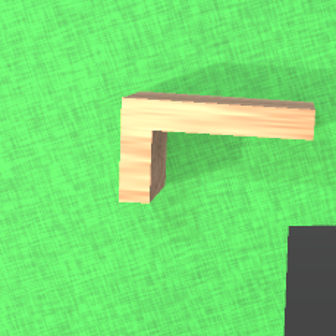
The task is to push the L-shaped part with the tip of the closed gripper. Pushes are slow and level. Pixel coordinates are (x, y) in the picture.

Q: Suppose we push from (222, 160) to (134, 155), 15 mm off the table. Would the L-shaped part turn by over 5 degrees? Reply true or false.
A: true

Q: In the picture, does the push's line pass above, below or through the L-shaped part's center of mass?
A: Below it

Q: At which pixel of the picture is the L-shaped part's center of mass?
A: (200, 127)

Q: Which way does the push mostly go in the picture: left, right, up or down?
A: left
